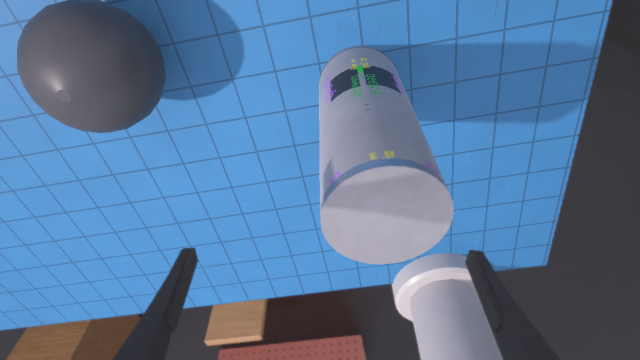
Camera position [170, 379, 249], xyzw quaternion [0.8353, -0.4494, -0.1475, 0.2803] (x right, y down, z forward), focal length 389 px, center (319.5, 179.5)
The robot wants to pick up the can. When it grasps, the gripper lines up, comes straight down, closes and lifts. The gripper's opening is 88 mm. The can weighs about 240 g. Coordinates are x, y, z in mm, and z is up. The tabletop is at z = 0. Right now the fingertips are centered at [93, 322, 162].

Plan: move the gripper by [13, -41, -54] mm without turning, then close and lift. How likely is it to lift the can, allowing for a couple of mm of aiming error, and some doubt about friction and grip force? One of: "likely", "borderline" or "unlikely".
borderline
